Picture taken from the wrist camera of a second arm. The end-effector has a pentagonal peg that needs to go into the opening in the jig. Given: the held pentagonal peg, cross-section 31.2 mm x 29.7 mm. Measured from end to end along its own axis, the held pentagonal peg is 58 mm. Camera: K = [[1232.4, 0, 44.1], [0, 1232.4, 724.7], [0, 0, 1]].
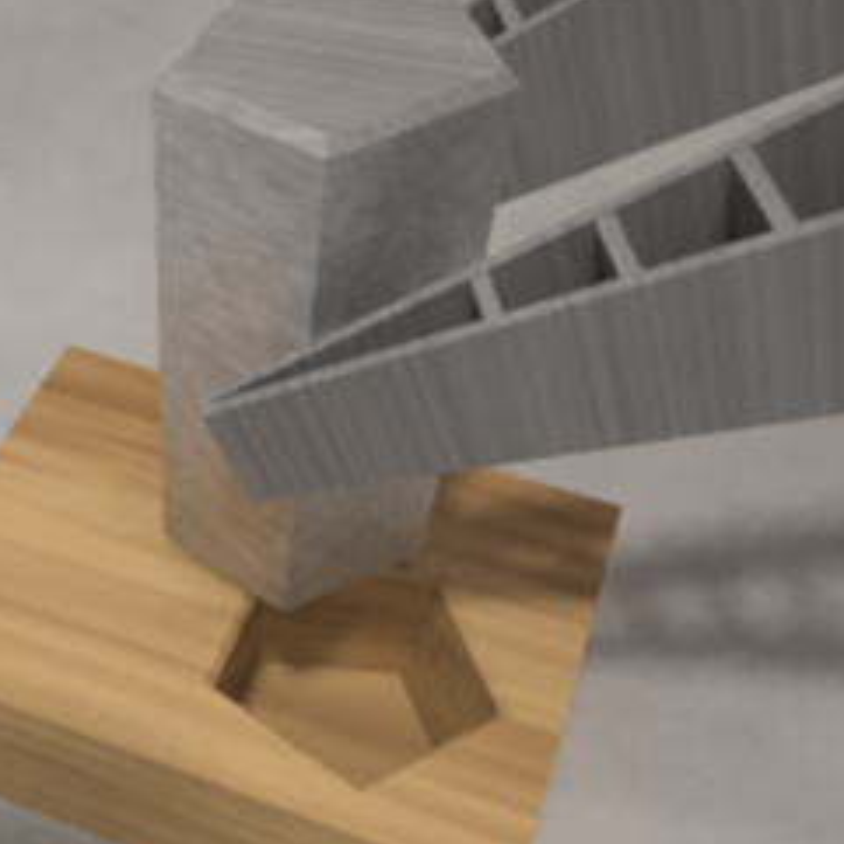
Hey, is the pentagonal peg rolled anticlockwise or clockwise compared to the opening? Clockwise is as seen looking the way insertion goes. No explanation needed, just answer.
Clockwise

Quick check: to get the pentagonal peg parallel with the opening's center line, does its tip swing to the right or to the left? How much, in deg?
5 degrees left

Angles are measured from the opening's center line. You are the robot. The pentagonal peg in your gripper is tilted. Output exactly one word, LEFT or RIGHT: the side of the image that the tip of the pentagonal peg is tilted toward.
RIGHT

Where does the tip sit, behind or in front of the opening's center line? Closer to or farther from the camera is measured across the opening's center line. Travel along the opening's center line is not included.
Behind

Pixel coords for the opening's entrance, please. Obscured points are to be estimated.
(356, 658)

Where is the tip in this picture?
(292, 520)

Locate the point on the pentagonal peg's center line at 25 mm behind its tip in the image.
(307, 356)

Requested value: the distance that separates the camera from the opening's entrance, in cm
15.0 cm

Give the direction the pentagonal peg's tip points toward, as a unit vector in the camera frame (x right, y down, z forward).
[0.10, 0.58, 0.81]

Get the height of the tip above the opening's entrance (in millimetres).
1.7

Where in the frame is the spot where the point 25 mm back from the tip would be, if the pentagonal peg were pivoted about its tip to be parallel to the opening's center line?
(328, 359)

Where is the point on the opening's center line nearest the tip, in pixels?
(359, 649)

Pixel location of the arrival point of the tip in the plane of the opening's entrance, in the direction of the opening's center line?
(290, 530)

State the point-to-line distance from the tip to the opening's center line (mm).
21.3

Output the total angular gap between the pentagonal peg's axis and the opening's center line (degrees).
5
